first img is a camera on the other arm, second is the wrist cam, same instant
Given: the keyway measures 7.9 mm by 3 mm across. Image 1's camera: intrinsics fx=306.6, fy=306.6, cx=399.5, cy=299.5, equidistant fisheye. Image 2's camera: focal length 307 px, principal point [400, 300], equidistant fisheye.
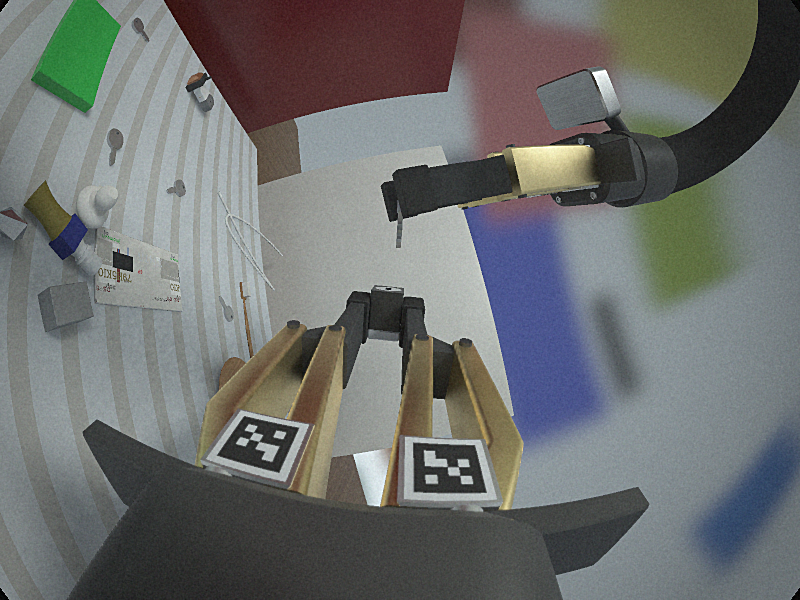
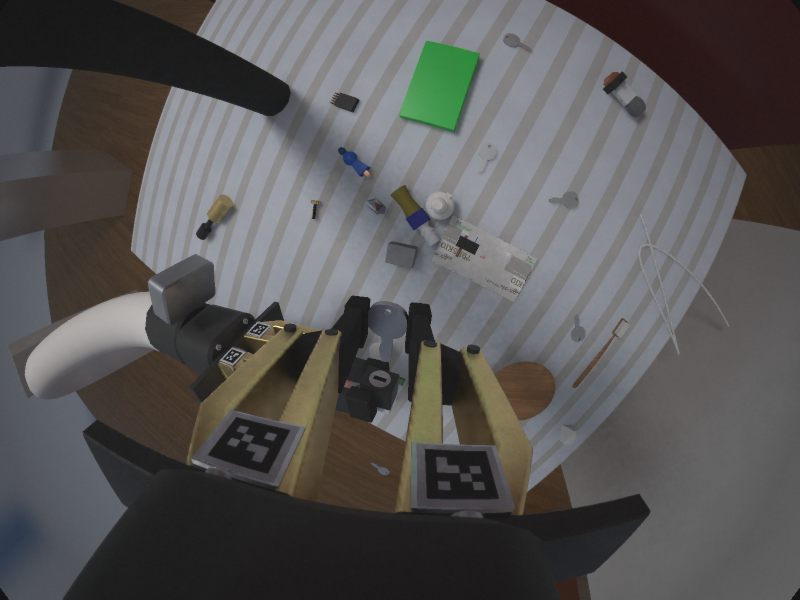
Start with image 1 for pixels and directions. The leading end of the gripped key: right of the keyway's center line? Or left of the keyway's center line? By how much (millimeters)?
Right, 3 mm
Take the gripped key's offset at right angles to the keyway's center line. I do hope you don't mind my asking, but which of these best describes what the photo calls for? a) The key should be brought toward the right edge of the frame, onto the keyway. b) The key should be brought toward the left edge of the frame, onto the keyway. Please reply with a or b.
b
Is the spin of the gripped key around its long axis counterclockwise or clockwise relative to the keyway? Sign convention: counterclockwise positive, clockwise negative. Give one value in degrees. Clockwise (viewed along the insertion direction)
+4
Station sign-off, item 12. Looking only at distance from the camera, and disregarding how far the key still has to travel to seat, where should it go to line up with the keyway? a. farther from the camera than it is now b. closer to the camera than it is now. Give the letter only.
b
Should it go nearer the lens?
Yes
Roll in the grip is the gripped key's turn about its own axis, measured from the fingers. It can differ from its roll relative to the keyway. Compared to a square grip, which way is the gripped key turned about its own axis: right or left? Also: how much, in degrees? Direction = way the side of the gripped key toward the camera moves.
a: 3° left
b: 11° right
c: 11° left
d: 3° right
c
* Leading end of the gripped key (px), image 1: [398, 248]
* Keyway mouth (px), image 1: [388, 288]
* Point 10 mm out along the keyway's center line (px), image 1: [390, 269]
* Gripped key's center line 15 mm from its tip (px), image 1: [400, 218]
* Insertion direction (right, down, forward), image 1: [-0.10, 0.98, 0.17]
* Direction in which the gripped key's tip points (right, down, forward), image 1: [-0.07, 0.98, 0.17]
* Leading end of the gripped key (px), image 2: [384, 360]
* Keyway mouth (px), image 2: [379, 378]
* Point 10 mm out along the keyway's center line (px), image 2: [380, 368]
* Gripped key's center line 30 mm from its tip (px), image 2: [387, 317]
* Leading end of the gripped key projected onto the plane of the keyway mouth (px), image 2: [382, 383]
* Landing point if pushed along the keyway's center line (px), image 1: [394, 288]
